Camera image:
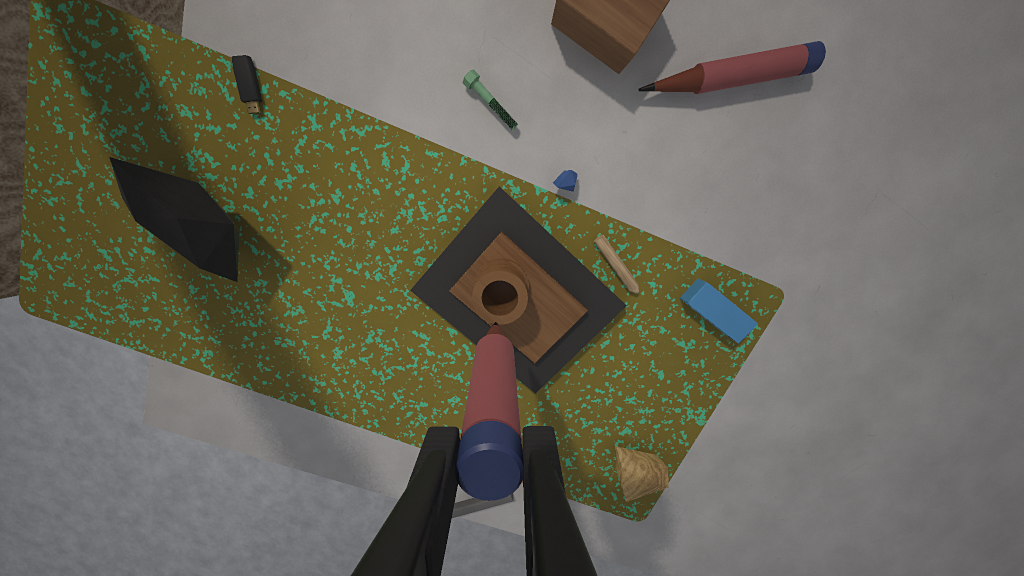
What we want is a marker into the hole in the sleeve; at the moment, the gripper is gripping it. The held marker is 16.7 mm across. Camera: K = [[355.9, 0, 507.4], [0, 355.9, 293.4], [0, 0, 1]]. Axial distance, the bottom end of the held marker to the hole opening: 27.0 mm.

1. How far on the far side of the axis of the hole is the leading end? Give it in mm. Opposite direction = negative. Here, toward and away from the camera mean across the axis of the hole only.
+6.3
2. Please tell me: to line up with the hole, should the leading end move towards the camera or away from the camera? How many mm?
towards, 6.3 mm
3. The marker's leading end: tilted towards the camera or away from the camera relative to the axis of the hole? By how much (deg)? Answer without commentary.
0°
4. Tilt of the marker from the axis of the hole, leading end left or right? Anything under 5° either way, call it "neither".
neither
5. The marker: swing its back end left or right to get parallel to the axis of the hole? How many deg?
left, 2°
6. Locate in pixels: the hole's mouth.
(499, 298)
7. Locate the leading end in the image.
(495, 323)
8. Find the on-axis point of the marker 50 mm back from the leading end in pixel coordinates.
(494, 366)
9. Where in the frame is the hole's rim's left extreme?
(481, 295)
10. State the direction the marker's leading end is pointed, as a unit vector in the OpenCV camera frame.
[-0.02, -0.26, 0.97]
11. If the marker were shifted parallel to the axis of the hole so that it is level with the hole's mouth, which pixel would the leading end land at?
(497, 308)
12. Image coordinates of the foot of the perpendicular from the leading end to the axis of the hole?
(498, 312)
